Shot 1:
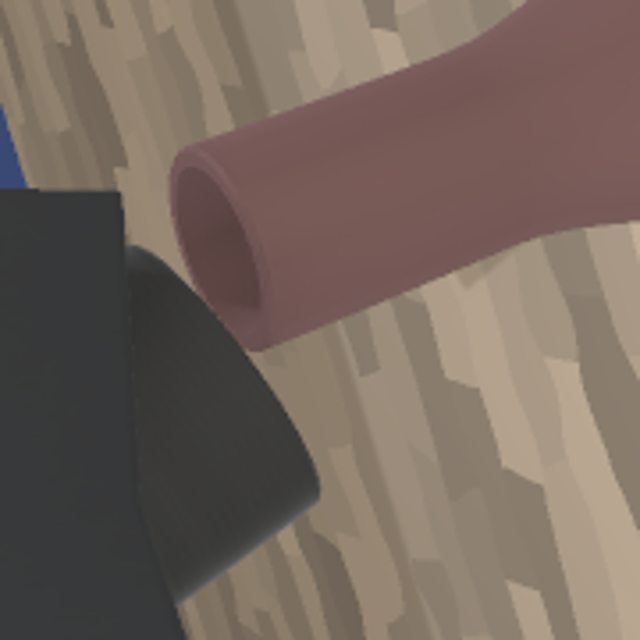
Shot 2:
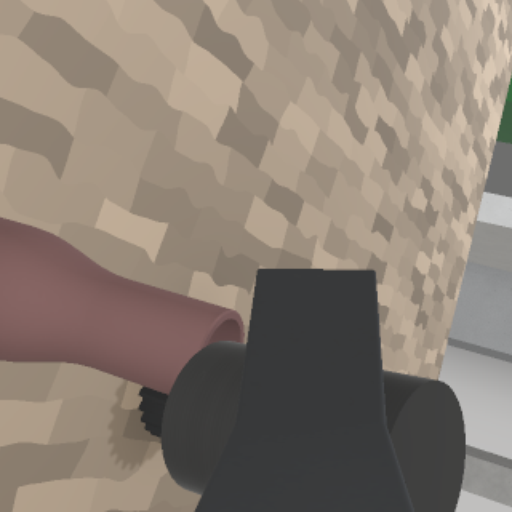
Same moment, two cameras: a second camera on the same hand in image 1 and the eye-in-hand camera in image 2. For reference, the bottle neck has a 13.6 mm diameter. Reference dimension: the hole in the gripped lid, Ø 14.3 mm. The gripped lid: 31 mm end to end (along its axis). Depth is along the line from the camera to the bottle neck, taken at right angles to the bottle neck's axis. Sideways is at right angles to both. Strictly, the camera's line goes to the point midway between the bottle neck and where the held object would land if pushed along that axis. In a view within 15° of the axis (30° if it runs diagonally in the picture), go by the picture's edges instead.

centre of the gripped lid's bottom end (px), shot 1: [223, 372]
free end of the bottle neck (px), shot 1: [217, 251]
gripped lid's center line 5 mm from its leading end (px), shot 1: [153, 423]
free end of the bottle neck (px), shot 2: [220, 358]
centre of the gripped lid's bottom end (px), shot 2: [214, 414]
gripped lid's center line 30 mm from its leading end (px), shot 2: [414, 467]
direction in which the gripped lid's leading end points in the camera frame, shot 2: [-0.81, 0.02, 0.58]
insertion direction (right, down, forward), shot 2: [-0.91, -0.16, 0.37]
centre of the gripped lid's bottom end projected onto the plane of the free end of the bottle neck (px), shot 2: [186, 404]
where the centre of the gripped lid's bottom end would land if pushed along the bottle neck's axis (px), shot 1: [288, 347]
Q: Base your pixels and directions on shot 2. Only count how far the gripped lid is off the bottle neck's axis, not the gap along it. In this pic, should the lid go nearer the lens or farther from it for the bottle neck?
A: Farther
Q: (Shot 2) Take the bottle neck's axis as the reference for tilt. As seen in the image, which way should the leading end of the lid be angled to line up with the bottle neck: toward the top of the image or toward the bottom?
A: top
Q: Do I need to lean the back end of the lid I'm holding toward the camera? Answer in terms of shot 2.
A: No.
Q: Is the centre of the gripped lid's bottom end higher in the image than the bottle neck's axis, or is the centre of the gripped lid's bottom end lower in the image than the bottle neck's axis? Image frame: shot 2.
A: lower
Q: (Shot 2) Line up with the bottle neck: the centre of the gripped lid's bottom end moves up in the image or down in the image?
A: up
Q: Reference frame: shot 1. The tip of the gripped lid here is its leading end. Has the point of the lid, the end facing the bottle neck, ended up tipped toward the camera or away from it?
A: Toward the camera
